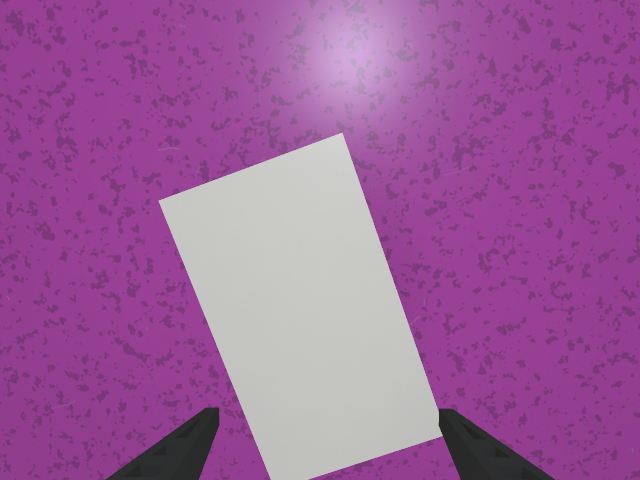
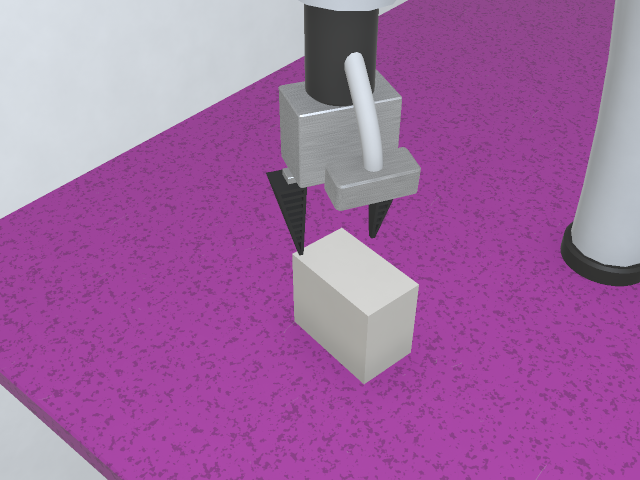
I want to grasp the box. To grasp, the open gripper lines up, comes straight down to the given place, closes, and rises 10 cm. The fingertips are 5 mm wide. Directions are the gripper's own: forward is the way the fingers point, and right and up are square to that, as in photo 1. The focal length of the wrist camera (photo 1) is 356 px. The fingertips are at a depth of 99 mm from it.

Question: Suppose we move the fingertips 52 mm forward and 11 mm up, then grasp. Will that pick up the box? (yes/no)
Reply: no

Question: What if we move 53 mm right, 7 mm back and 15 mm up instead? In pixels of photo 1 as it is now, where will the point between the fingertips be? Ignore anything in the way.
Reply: [540, 379]
